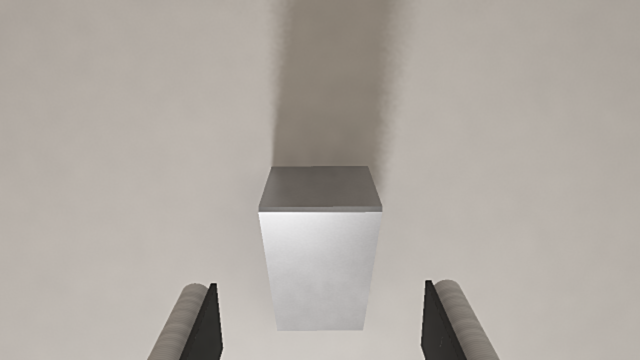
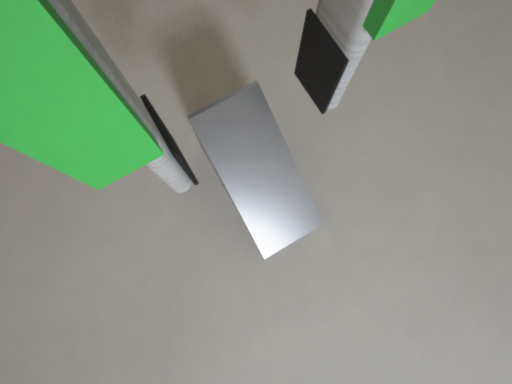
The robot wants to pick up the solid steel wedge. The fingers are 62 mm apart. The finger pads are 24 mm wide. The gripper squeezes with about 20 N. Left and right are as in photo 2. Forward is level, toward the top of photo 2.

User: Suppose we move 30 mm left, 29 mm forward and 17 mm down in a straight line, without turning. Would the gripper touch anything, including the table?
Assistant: No.
